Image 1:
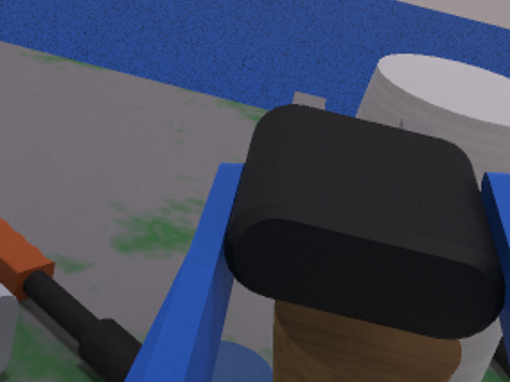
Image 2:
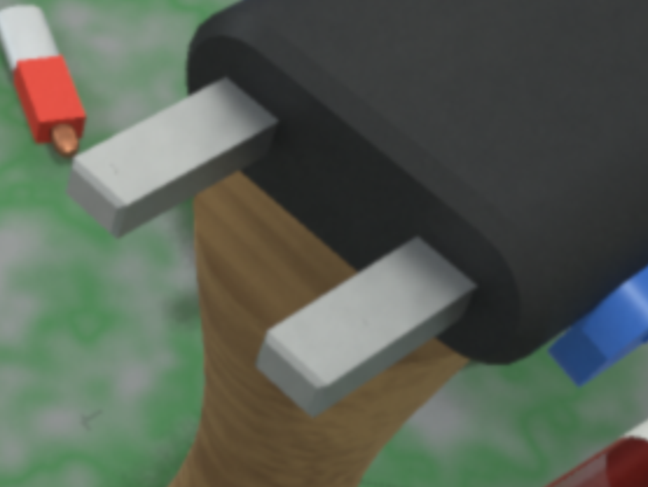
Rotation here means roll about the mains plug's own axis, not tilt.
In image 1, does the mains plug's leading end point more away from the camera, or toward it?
Away
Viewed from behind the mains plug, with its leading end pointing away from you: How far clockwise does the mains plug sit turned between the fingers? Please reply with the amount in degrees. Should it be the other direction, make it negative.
13
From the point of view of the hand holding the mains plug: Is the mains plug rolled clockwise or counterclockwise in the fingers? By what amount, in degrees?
Clockwise, 13°
